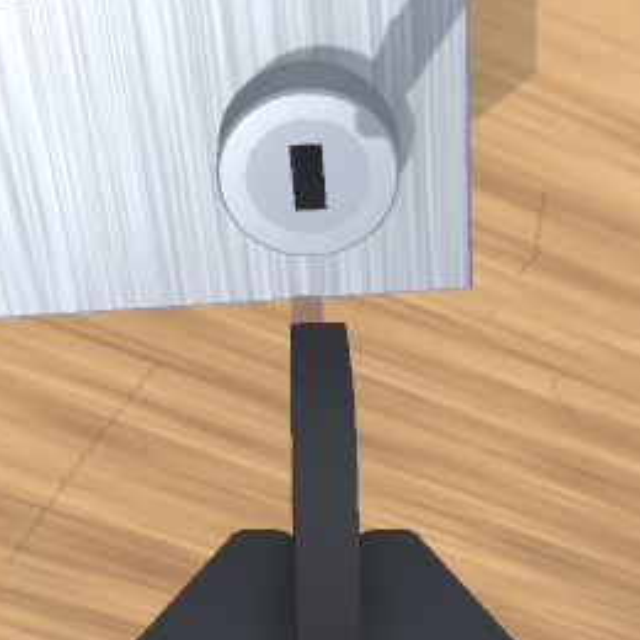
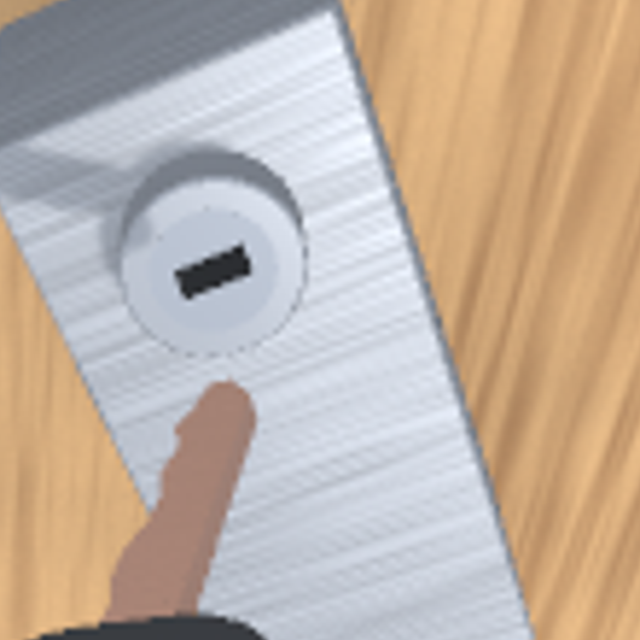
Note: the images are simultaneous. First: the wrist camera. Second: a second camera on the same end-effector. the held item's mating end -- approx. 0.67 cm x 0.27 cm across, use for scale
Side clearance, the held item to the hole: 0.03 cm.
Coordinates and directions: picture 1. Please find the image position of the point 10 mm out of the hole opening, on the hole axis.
[307, 228]

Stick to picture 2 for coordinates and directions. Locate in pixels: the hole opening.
[213, 272]

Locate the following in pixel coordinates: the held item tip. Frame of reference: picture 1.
[306, 306]

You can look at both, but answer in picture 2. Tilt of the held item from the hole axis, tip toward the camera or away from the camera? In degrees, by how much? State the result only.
Toward, 1.2°

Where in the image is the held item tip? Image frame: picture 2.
[224, 394]

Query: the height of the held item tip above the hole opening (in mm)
23.3 mm

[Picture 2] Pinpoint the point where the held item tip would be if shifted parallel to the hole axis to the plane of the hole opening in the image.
[215, 271]

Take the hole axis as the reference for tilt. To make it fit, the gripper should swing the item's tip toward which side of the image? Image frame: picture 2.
Left

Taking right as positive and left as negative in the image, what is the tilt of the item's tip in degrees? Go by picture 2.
13.6°

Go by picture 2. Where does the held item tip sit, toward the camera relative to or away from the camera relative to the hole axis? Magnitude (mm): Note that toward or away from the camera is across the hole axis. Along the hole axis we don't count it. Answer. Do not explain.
Toward, 0.1 mm

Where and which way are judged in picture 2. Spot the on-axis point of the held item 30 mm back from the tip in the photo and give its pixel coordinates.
[146, 610]

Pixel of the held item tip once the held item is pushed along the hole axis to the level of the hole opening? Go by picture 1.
[308, 179]

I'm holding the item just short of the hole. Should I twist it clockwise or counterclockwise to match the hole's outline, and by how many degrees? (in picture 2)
Counterclockwise, 4.2 degrees.

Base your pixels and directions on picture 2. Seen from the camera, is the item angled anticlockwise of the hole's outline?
No

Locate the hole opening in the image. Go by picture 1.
[308, 177]
